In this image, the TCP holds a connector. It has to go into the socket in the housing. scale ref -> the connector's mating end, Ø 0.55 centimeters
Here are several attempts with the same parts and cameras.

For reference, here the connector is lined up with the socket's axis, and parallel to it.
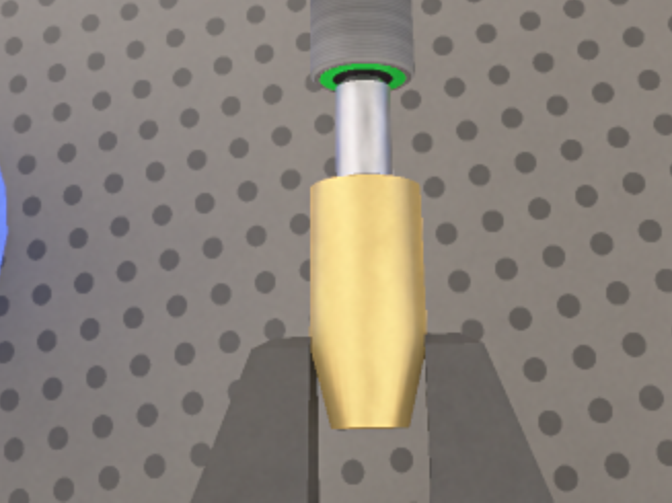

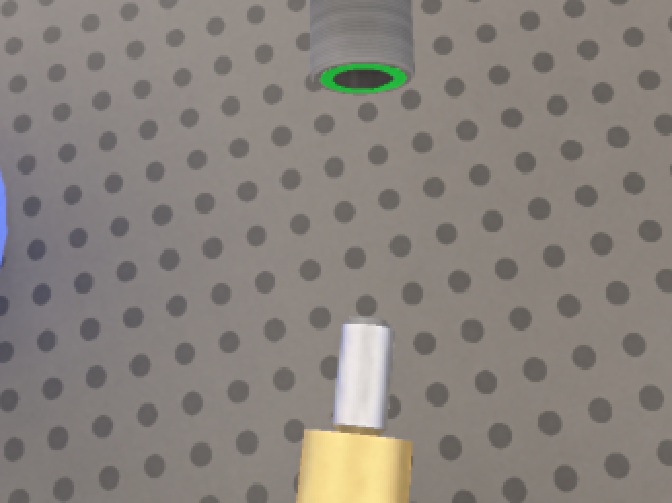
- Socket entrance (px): (362, 78)
